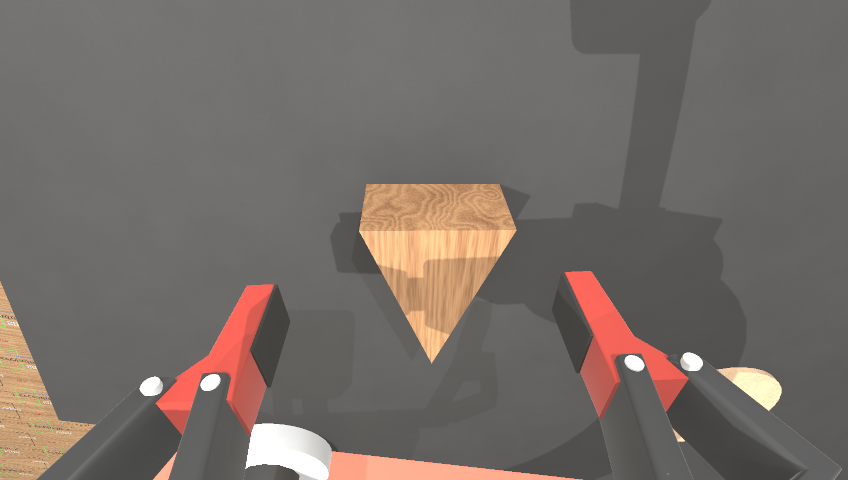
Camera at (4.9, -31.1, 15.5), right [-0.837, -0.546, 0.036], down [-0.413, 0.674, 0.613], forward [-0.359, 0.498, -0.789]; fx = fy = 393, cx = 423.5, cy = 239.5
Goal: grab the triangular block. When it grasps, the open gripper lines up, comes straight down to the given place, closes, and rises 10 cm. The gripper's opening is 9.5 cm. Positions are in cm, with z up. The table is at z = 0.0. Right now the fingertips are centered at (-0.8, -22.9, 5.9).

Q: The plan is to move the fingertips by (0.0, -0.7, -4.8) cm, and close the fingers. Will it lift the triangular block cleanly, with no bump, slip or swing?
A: Yes.

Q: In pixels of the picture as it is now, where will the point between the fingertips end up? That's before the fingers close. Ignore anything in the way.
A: (426, 207)
